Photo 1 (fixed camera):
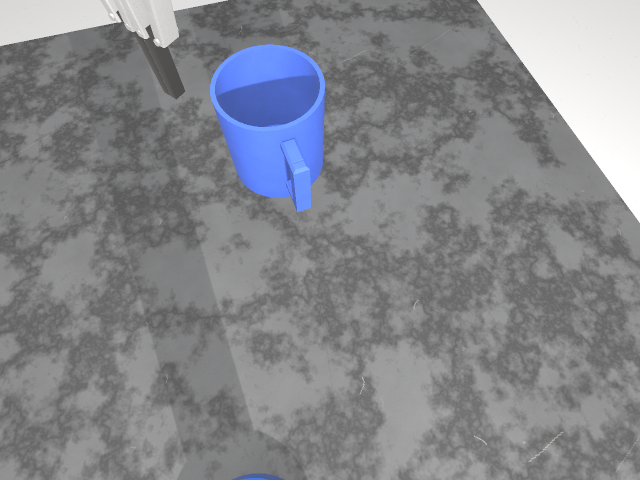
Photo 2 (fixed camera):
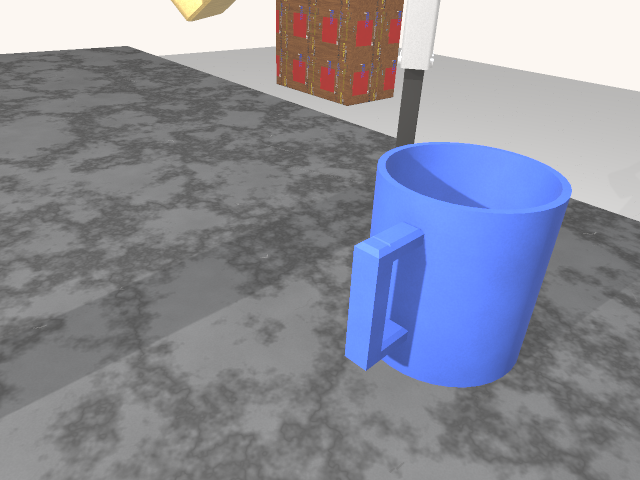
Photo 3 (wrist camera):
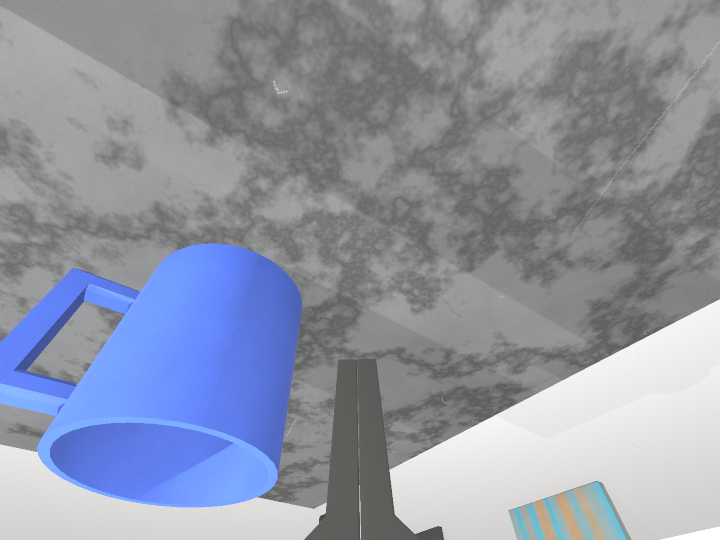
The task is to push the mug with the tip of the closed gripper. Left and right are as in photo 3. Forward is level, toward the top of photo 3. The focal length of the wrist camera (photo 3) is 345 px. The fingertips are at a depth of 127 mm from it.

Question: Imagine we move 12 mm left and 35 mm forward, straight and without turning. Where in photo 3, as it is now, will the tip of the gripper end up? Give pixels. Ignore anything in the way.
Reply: (316, 299)

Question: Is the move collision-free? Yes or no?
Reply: Yes

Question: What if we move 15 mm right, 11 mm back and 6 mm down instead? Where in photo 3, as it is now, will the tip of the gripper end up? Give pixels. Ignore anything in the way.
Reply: (394, 371)

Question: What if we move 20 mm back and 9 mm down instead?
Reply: (357, 377)

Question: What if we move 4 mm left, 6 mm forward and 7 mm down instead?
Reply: (347, 343)

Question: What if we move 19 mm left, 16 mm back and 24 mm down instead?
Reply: (314, 343)

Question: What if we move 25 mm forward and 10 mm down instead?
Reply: (356, 298)

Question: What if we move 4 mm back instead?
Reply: (358, 373)

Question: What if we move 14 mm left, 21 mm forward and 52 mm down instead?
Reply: (323, 240)
